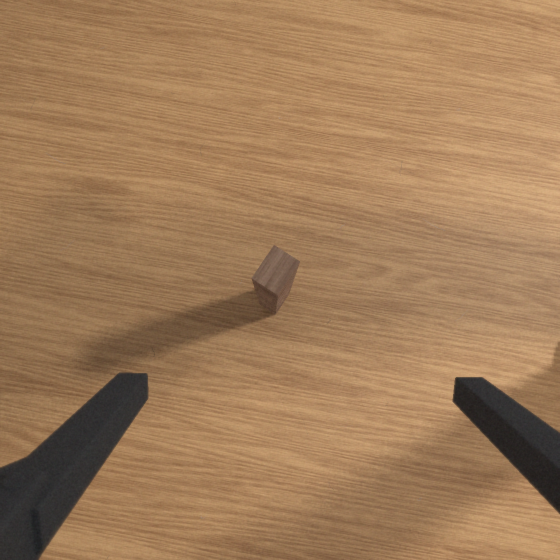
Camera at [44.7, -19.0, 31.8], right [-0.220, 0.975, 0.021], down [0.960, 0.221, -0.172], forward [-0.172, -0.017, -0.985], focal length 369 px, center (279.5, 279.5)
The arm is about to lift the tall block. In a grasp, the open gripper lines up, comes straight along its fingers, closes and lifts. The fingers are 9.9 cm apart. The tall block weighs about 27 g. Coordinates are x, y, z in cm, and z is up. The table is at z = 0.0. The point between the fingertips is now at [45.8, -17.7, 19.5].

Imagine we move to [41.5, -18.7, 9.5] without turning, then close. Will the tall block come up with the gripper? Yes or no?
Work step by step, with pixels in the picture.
Open fingertips: [206, 292] and [368, 294]
Their height above the table: 9.5 cm
Way in: clear.
The fingers overlap it by 2.9 cm from their tips.
Width at the pads: 1.9 cm
Once gripped, the pads press on it about 15° from head-on.
Weight: about 27 g
Center of mass: [274, 288]
The pads can hold that.
Answer: Yes
